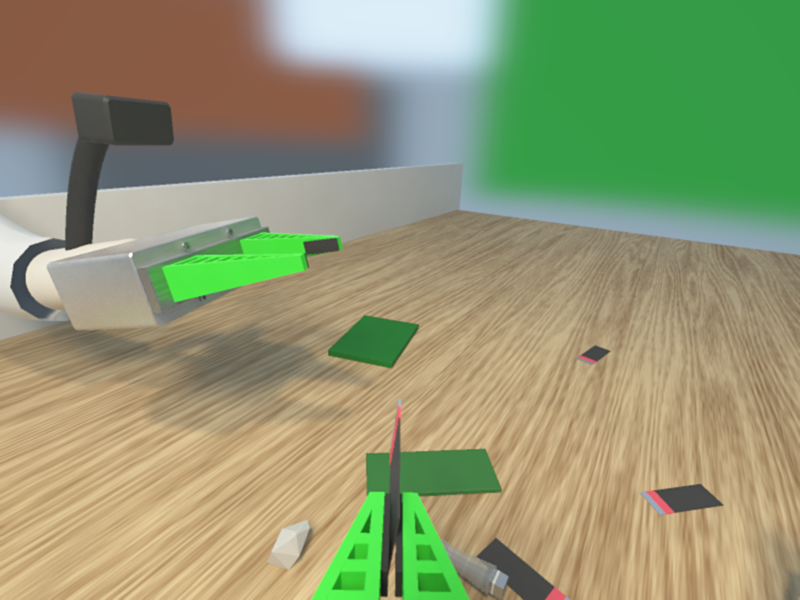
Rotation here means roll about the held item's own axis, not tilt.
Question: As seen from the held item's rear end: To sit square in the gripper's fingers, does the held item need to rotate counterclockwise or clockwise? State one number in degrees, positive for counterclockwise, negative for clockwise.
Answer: 8
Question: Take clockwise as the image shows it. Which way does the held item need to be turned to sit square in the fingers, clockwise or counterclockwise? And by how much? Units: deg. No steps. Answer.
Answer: Counterclockwise, 8°
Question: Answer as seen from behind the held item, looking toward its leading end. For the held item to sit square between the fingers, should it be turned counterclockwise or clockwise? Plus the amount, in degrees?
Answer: Counterclockwise, 8°
